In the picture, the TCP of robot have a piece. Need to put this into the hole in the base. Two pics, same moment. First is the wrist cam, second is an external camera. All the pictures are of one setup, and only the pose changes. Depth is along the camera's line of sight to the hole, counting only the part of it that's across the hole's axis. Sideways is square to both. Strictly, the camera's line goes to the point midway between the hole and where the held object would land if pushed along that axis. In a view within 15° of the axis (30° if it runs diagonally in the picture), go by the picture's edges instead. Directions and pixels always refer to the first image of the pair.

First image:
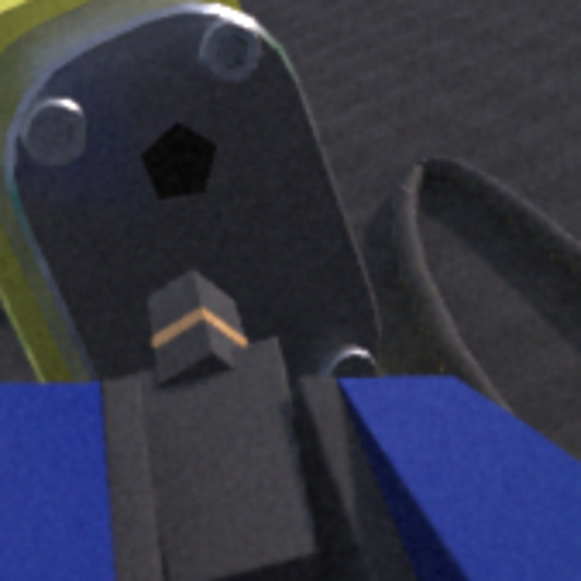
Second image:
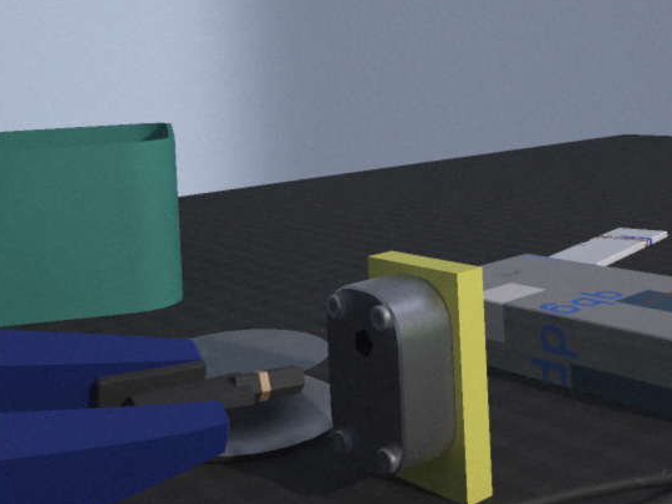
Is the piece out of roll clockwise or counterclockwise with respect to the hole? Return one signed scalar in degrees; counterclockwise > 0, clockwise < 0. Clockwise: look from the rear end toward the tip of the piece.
-7
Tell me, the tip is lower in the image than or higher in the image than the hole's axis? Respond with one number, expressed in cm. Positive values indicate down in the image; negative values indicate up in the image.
0.82
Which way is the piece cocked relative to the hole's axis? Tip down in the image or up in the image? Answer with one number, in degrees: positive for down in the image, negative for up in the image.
-5
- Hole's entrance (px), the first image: [179, 162]
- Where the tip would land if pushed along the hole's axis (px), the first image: [135, 261]

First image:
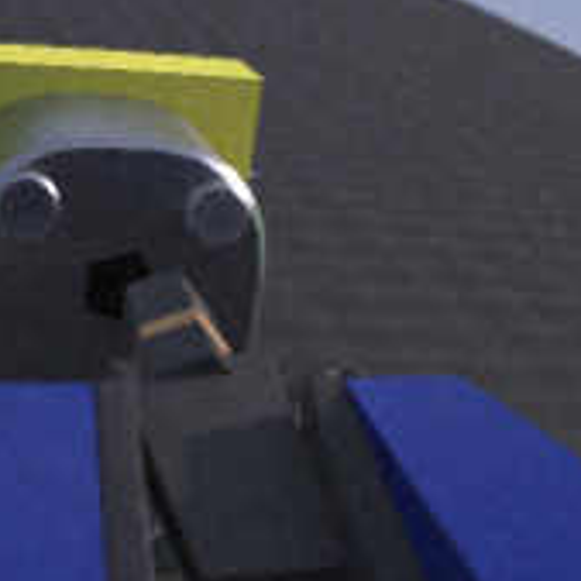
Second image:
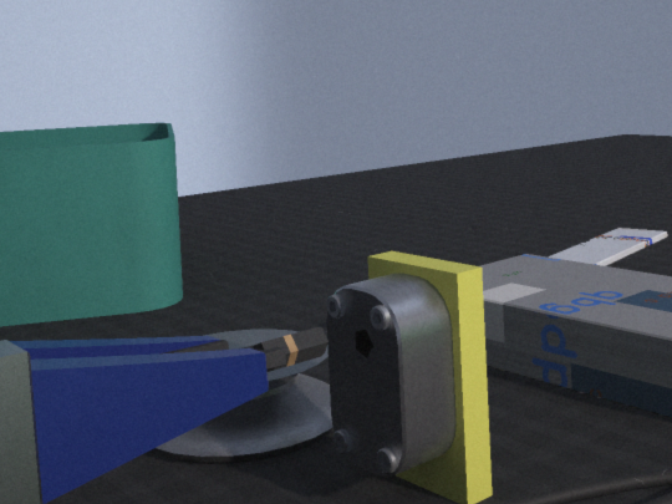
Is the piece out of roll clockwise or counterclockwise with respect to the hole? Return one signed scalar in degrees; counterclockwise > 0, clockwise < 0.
6
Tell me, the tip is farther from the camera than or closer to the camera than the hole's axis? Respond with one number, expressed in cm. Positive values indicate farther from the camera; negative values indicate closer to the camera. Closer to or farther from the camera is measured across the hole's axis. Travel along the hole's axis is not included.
-0.29
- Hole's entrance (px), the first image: [120, 287]
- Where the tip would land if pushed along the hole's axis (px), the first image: [128, 247]

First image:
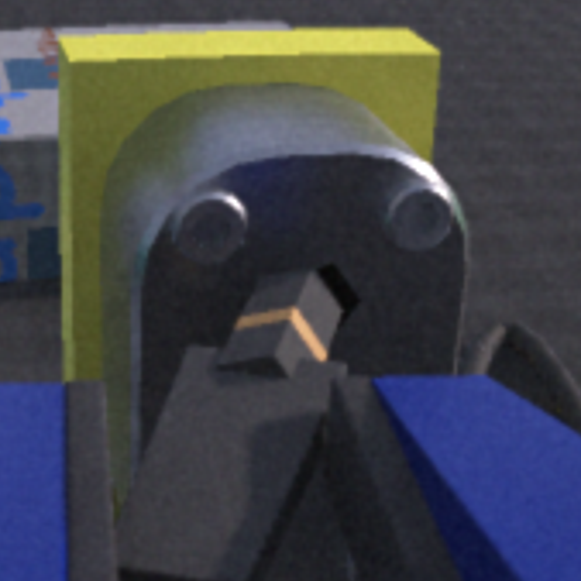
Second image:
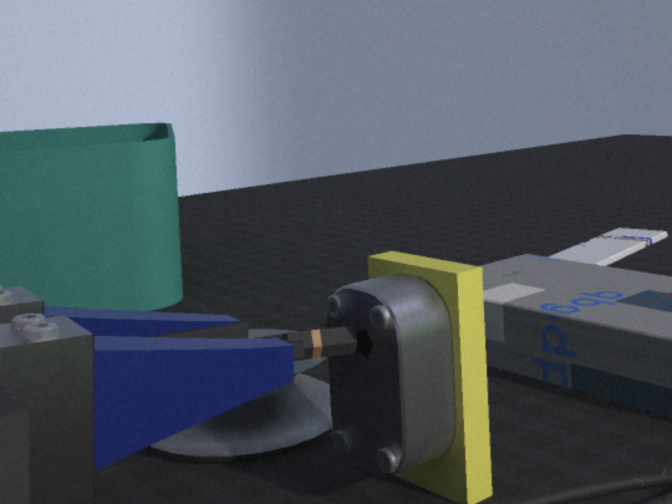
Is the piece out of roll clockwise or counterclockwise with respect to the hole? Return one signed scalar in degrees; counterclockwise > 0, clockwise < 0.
1
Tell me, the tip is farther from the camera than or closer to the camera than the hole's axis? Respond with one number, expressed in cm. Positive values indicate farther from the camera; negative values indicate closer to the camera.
-0.19
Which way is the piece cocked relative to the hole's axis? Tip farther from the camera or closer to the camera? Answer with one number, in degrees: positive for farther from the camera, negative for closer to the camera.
15
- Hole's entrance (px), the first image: [317, 304]
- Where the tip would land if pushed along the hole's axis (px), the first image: [294, 293]

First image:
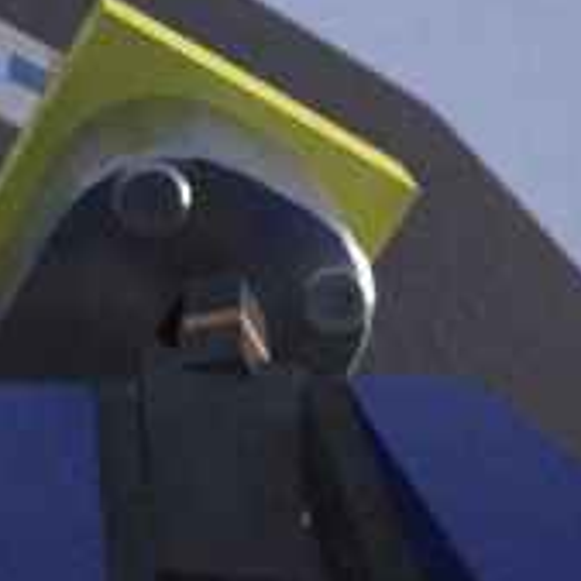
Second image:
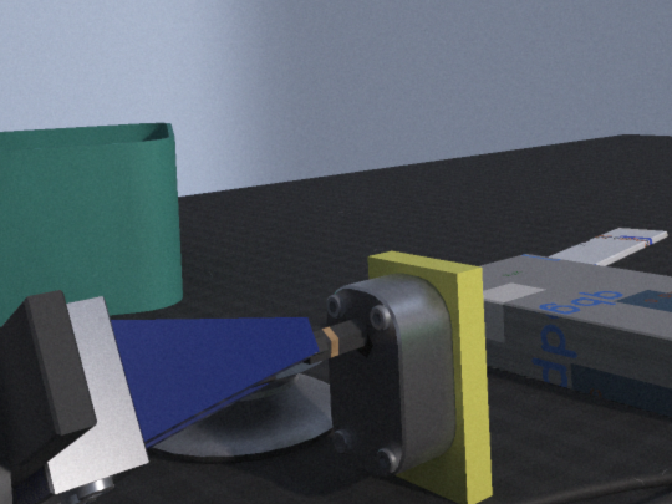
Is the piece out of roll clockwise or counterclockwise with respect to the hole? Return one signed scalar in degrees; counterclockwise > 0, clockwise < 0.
24
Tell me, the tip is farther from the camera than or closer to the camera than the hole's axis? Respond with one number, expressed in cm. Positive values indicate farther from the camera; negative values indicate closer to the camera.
-0.20
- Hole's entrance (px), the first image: [201, 328]
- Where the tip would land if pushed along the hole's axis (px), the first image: [218, 299]
